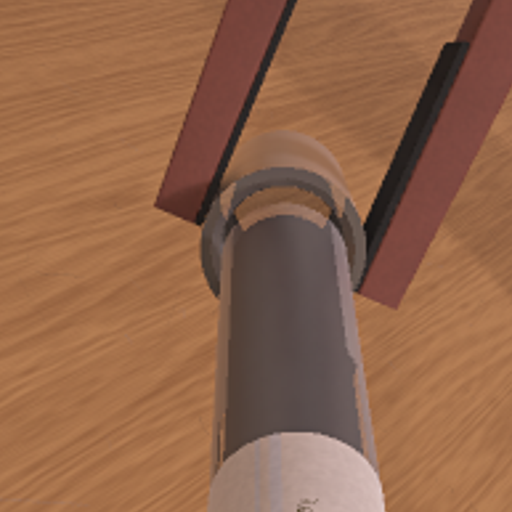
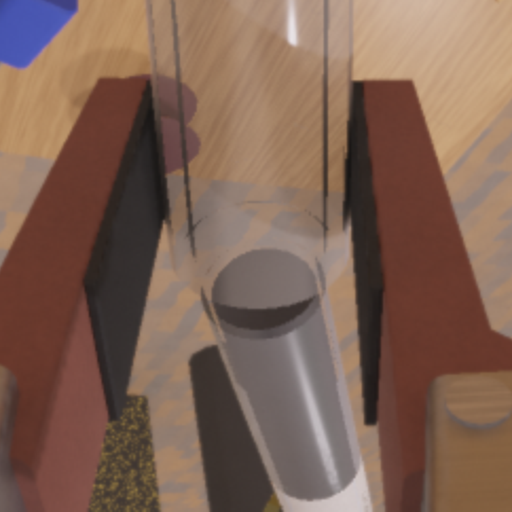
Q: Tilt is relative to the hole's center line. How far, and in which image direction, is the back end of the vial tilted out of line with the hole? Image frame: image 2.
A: 8° to the right

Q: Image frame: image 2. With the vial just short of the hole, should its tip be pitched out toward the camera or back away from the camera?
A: Back away from the camera

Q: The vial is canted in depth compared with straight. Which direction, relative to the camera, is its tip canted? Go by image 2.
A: Toward the camera
